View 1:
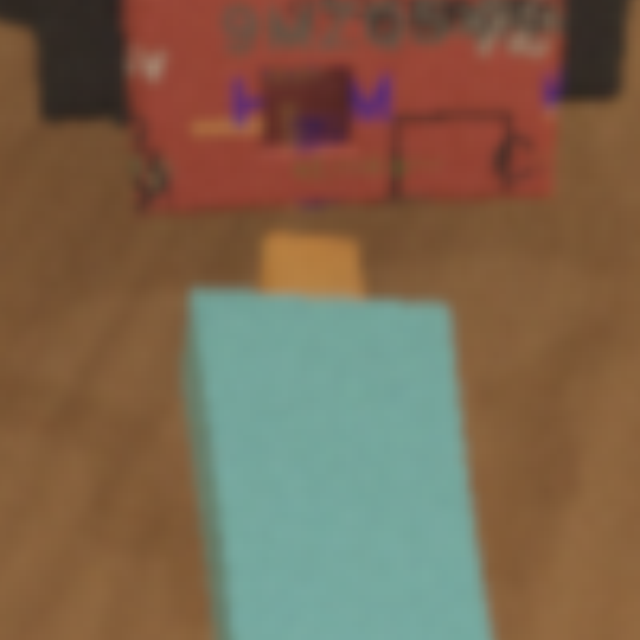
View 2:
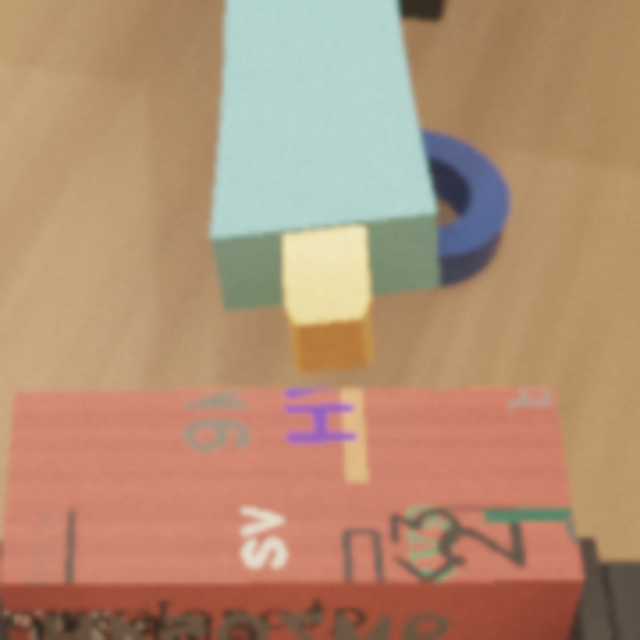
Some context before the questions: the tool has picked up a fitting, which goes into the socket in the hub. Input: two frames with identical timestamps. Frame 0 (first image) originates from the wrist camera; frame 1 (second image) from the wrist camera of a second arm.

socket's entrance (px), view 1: [307, 111]
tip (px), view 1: [304, 264]
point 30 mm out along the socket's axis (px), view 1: [340, 313]
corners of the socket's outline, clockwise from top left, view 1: [261, 72], [353, 68], [353, 149], [262, 153]
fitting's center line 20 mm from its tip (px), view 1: [325, 438]
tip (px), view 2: [331, 346]
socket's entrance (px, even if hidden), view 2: [323, 503]
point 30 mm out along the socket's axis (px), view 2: [307, 200]
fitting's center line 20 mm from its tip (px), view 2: [321, 178]
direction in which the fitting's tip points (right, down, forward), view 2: [0.00, 0.81, -0.58]
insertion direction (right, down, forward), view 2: [0.01, 0.84, -0.54]
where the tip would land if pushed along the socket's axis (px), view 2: [342, 534]
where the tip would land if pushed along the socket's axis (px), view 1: [288, 149]

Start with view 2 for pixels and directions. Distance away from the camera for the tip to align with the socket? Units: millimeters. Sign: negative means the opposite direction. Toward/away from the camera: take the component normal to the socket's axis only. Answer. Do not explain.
-3.4

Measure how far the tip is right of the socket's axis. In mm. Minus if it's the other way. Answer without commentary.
1.2

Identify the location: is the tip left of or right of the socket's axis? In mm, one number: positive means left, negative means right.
-1.2

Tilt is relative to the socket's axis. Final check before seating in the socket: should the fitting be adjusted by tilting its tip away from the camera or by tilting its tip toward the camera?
It should be adjusted by tilting its tip 3° away from the camera.

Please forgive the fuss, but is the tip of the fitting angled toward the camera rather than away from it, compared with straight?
Yes

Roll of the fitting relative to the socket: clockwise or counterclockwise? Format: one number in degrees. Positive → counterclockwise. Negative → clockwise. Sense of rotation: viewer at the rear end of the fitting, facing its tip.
-8

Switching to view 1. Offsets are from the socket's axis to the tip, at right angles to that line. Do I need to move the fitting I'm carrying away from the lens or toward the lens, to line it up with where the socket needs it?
I need to move it toward the lens.

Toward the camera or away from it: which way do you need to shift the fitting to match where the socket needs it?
Toward
